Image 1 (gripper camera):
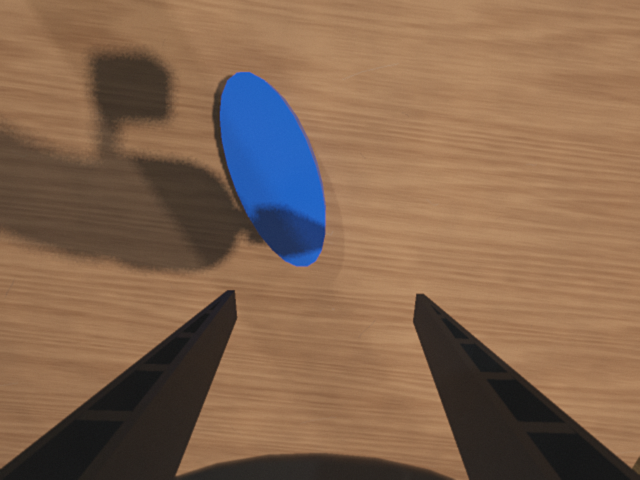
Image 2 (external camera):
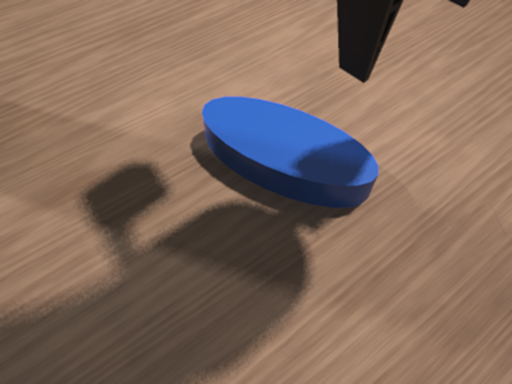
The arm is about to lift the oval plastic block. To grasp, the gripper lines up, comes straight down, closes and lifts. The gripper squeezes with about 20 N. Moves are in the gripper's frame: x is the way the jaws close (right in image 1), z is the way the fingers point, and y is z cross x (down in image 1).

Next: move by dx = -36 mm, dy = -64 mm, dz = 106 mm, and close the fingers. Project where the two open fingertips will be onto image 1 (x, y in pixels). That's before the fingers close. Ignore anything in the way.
[218, 143] and [332, 144]

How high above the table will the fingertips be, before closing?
7 mm

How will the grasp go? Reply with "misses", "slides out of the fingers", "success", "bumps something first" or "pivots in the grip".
success
